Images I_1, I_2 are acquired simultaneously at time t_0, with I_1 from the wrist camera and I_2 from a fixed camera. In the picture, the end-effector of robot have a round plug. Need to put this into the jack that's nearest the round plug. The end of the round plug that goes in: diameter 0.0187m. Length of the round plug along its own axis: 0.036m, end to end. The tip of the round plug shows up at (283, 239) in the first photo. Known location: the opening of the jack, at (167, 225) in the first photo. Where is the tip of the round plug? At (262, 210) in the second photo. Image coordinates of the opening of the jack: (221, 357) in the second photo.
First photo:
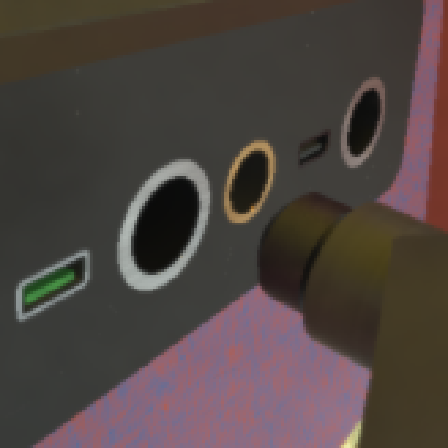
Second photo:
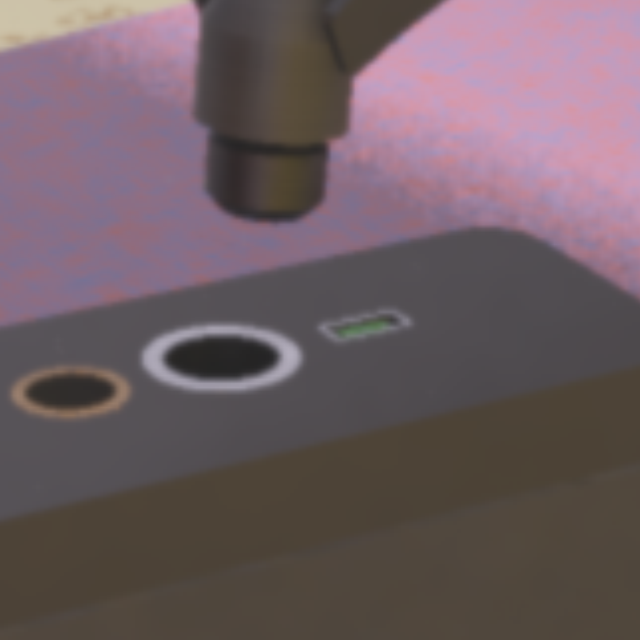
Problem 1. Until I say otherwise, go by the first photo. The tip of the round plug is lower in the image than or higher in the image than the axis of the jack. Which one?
Higher
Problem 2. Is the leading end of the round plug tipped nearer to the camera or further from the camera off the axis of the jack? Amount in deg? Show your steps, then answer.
If it were straight, the round plug would be seen about 63° from end-on
It's seen about 58° from end-on
Its rear end leans 63 - 58 = 5° nearer to the camera, so its leading end points further from the camera
So: 5 deg further
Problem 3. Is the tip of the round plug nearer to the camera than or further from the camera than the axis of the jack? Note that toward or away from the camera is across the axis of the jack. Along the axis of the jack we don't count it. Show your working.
The first photo: leading end at (283, 239), jack at (167, 225)
The second photo: leading end at (262, 210), jack at (221, 357)
Let g be the gap along the axis, d the offset away from the first photo's camera, and s the offset downward in the first photo
s ≈ -4.6 mm
In the first photo it looks 18.3 mm out along the axis: 0.83 g + 0.56 d + 0.01 s = 18.3
In the second photo it looks 6.6 mm across the axis (right is positive): -1.0 d + 0.08 s = 6.6
Solving: g = 26.8 mm, d = -7.0 mm
So: Nearer
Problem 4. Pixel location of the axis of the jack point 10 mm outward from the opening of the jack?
(211, 241)
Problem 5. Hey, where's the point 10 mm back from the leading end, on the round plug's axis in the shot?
(330, 262)
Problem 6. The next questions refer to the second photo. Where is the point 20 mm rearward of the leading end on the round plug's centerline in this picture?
(274, 83)
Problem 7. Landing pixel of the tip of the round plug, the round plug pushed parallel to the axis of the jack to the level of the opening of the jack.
(264, 370)
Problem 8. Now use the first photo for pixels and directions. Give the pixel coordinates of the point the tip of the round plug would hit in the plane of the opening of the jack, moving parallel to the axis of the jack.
(156, 193)
